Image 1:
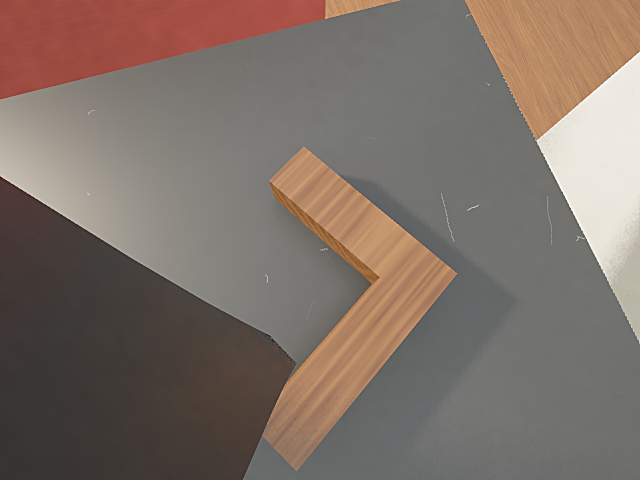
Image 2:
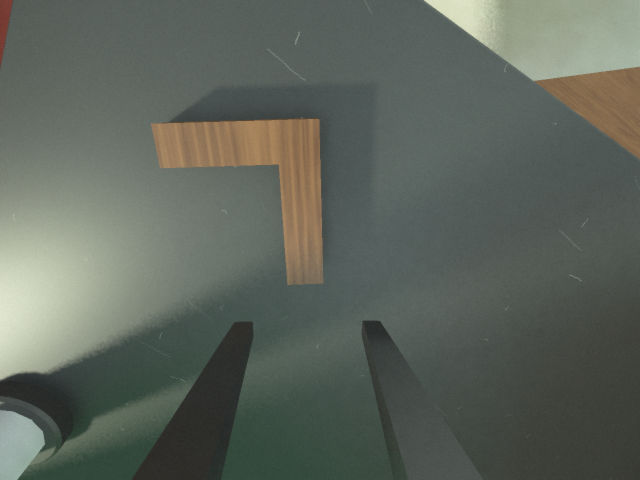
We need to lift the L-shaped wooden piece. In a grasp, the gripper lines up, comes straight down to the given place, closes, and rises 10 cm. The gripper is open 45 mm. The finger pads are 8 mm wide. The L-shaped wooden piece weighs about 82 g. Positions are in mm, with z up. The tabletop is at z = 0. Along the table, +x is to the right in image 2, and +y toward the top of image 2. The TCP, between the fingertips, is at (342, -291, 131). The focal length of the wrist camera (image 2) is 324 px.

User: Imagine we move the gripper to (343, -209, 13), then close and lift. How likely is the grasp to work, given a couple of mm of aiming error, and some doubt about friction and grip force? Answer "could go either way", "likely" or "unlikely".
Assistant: unlikely

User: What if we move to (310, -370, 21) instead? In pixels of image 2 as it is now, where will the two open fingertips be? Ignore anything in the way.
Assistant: (242, 324) and (297, 324)

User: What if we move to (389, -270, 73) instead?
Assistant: (350, 230) and (430, 230)

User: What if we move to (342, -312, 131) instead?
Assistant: (256, 367) and (359, 365)

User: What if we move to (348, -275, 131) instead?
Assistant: (267, 294) and (380, 293)

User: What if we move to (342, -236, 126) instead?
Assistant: (243, 194) and (367, 194)

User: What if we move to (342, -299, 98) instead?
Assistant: (265, 300) and (352, 300)

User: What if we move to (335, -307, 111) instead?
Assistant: (248, 328) and (340, 327)

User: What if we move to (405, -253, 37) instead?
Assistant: (369, 185) and (438, 186)
